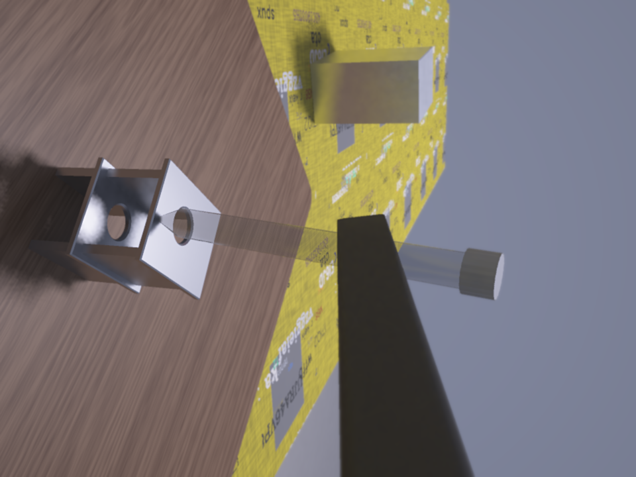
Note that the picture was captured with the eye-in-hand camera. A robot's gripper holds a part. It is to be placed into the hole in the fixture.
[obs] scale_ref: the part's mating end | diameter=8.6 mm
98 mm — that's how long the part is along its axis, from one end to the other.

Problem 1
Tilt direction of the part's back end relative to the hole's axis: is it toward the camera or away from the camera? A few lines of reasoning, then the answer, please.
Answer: If it were straight, the part would be seen about 57° from end-on
It's seen about 49° from end-on
Its back end leans 57 - 49 = 8° toward the camera, so its tip points away from the camera
=> toward
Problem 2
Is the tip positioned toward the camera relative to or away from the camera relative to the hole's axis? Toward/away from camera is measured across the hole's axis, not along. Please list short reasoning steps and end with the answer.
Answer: Tip at [161, 219], hole at [183, 226]
Gap along the axis ≈ 0.3 mm
Pushed straight in, it lands at [160, 219]
Its miss has a component of 23.4 px toward the camera
Scale that way ≈ 1.75 px/mm
Offset = 23.4 / 1.75 = 13.4 mm
=> toward
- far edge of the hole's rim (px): [192, 226]
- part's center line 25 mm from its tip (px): [231, 231]
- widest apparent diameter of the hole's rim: 36 px
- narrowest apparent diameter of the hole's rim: 19 px
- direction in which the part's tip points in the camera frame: [-0.89, -0.15, 0.43]
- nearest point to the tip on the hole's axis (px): [184, 226]
